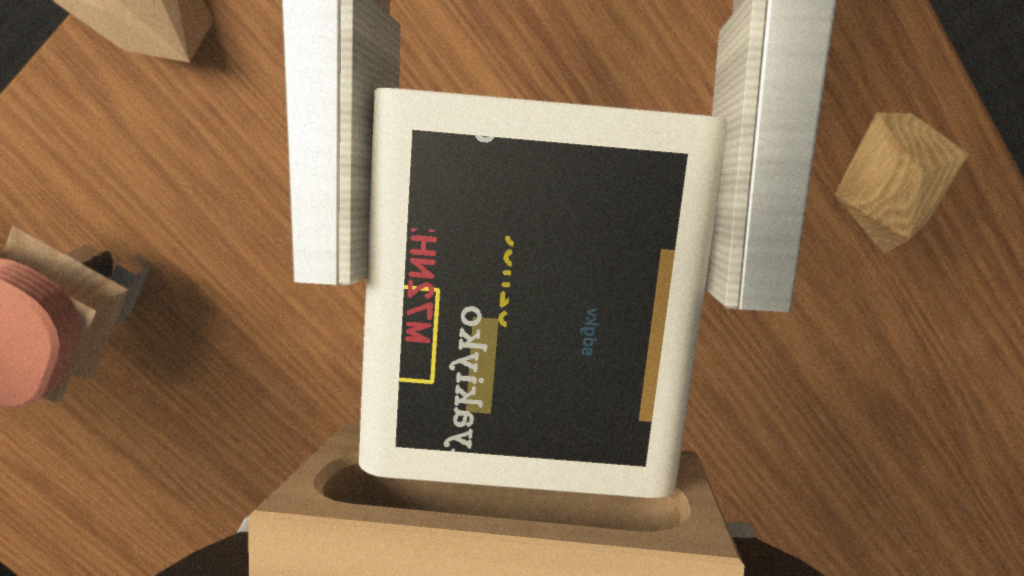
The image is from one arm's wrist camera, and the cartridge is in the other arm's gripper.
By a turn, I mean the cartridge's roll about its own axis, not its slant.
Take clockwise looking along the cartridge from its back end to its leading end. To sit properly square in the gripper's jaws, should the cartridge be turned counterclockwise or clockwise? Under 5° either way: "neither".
clockwise
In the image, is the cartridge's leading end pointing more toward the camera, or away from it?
away
